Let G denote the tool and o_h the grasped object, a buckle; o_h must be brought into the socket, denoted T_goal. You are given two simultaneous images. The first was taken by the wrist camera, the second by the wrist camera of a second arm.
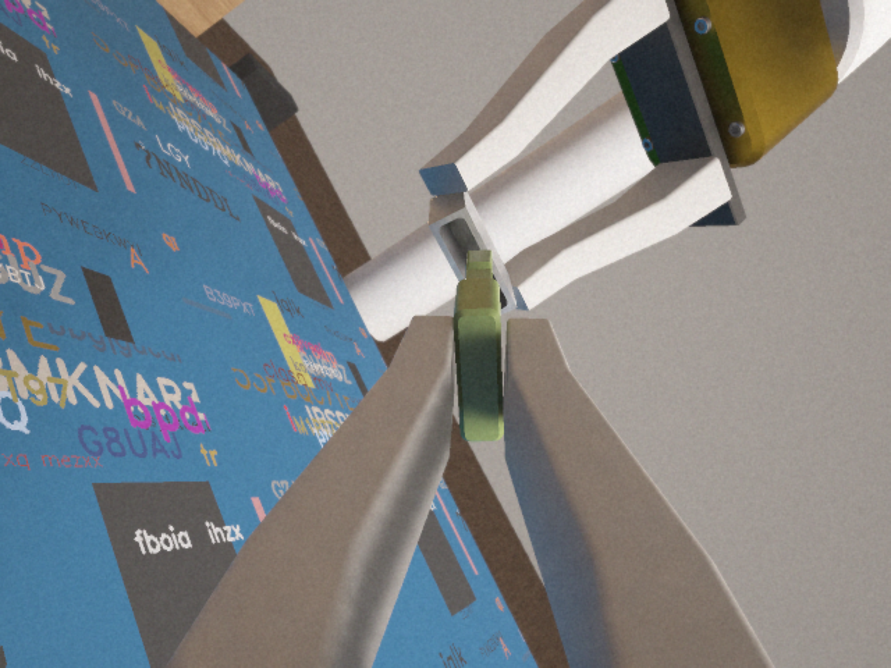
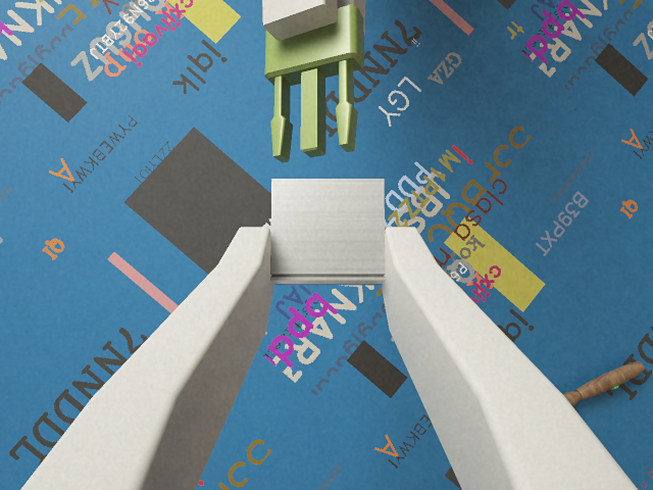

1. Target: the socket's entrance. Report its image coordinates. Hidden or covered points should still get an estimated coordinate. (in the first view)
(474, 267)
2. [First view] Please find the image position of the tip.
(481, 294)
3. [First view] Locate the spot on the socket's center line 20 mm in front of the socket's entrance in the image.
(477, 297)
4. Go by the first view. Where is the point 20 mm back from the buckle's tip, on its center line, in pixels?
(480, 331)
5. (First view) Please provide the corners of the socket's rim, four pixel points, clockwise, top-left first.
(436, 228), (462, 215), (509, 305), (484, 316)
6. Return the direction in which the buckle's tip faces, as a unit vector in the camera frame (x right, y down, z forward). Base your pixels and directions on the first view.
[0.06, -0.45, 0.89]
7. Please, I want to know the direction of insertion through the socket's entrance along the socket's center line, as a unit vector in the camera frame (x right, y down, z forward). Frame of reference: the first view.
[-0.01, -0.42, 0.91]
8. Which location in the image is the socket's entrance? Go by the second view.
(327, 183)
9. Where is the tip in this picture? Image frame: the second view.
(313, 153)
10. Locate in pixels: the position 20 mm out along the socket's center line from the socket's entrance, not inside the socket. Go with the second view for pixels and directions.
(327, 114)
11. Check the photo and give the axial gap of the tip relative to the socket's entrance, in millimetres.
8.8
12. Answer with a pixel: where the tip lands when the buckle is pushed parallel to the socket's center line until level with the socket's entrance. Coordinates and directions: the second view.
(313, 184)
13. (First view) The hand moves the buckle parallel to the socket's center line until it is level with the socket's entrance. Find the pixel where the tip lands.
(479, 281)
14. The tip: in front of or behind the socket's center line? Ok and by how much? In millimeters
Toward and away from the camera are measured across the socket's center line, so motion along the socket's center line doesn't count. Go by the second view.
0.5 mm behind
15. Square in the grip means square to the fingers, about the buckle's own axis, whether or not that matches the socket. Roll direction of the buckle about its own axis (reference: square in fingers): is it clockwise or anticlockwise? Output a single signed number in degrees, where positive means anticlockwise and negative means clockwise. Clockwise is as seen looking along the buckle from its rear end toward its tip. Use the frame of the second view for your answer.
4
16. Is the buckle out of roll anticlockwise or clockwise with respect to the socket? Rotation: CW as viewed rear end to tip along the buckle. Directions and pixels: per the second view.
Clockwise
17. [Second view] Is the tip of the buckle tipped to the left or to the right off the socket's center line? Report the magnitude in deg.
0 degrees
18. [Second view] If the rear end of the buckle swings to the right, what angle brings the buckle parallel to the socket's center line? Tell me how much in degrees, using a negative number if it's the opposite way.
0
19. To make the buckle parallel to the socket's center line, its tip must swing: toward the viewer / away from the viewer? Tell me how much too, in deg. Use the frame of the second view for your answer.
4 degrees away
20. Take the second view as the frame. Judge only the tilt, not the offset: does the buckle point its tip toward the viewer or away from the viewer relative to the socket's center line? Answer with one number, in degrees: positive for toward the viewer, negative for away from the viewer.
4
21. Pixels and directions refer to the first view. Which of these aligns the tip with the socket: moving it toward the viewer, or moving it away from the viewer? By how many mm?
4.0 mm toward
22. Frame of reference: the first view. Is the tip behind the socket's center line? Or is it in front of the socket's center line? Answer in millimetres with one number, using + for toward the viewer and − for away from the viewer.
-4.0
